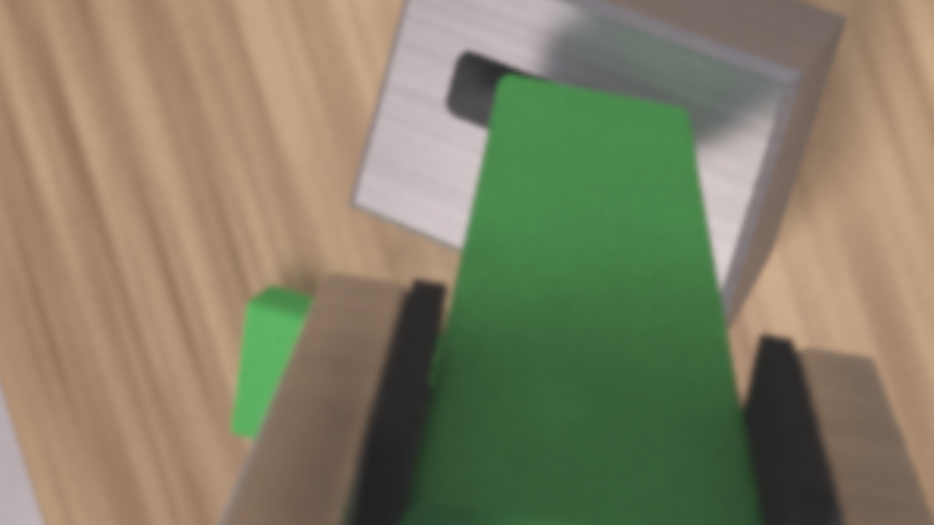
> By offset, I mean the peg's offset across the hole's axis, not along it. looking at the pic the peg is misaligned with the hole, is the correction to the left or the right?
to the left
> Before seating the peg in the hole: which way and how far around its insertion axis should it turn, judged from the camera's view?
clockwise 3.8°
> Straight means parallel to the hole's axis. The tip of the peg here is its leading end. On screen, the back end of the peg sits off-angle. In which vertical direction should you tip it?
Up
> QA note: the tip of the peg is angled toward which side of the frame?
Left
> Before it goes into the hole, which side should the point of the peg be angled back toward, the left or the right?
It should be angled back toward the right.
